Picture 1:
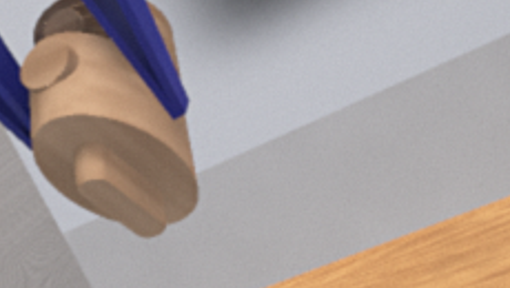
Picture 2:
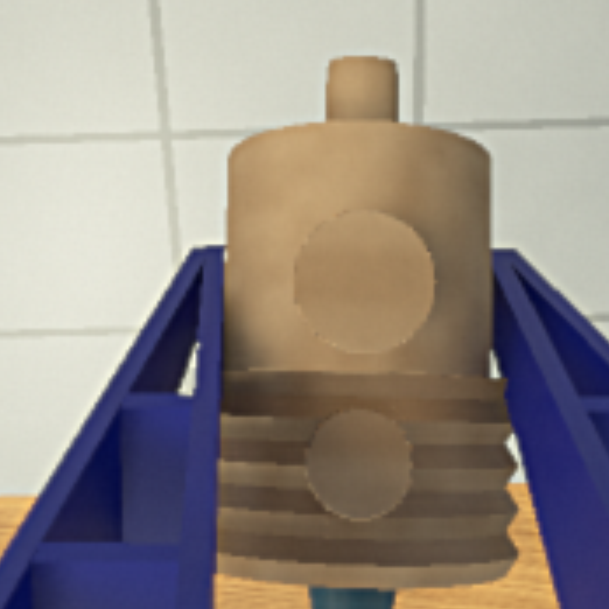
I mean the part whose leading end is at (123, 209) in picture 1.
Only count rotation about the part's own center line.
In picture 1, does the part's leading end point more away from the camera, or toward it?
toward
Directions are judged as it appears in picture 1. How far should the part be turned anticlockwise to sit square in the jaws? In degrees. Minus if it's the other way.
+3
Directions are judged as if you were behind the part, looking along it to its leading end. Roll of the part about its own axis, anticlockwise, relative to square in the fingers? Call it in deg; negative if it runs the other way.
+3
